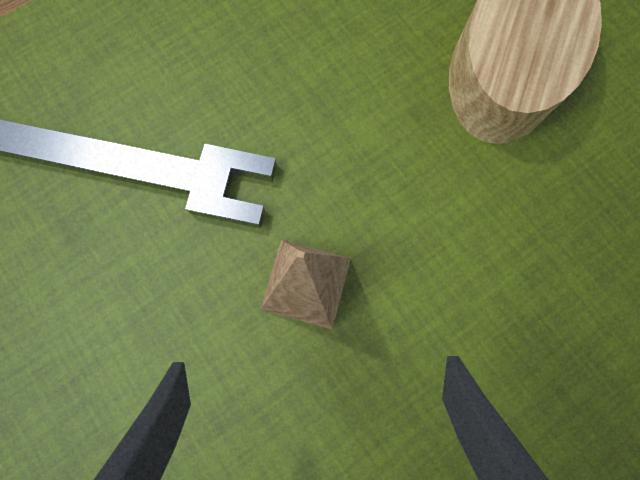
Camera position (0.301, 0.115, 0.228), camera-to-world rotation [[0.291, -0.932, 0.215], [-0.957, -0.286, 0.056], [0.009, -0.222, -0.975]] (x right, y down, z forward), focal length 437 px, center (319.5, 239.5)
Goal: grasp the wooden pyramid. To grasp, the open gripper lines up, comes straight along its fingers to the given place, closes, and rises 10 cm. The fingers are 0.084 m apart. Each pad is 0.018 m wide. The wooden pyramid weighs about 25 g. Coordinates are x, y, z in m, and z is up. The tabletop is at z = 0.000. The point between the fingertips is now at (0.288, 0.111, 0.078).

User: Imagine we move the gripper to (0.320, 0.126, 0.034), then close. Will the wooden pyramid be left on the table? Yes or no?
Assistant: No

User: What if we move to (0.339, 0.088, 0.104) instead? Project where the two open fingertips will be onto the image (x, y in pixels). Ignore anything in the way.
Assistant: (298, 242) and (585, 237)

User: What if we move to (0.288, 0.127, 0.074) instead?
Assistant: (147, 369) and (396, 363)
